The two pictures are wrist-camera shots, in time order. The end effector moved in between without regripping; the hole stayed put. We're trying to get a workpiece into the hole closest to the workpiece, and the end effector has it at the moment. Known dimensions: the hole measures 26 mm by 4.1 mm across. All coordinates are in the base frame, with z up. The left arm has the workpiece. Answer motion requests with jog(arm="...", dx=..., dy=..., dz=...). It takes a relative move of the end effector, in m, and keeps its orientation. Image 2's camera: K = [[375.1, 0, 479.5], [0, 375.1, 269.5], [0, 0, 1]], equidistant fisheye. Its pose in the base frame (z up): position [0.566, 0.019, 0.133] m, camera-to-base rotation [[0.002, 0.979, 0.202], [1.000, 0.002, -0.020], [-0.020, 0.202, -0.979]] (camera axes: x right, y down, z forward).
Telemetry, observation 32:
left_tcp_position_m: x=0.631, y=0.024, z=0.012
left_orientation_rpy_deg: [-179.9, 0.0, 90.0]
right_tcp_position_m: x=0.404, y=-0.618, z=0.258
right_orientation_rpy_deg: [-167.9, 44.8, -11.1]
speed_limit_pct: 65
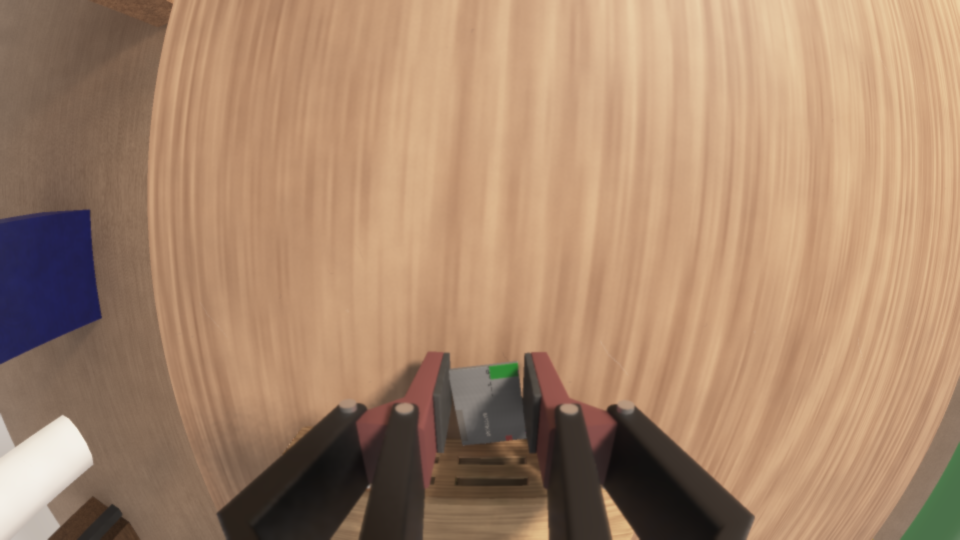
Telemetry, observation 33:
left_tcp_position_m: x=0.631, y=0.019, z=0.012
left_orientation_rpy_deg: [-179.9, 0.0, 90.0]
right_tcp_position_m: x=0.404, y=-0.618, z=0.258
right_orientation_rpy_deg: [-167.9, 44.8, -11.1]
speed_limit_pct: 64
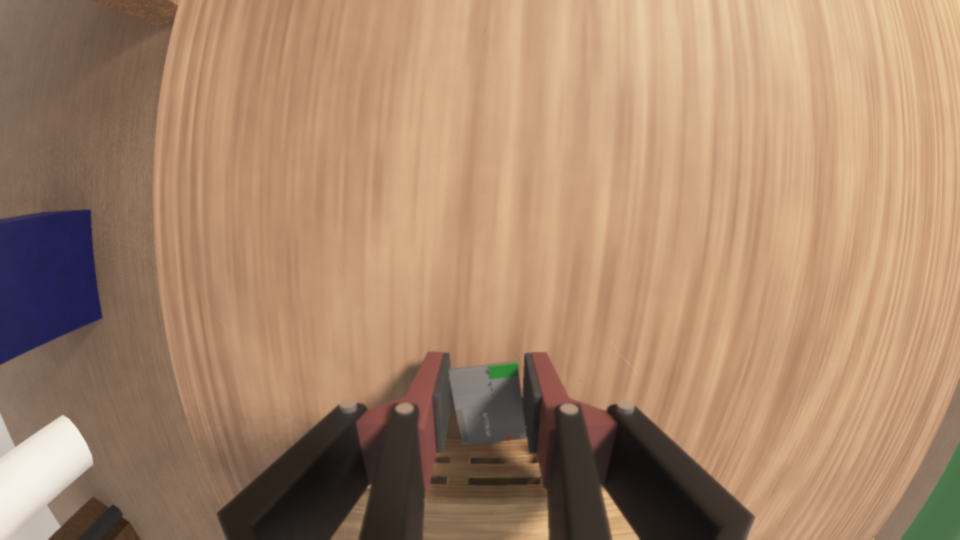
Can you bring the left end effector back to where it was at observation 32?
jog(arm="left", dx=0.000, dy=0.005, dz=0.000)
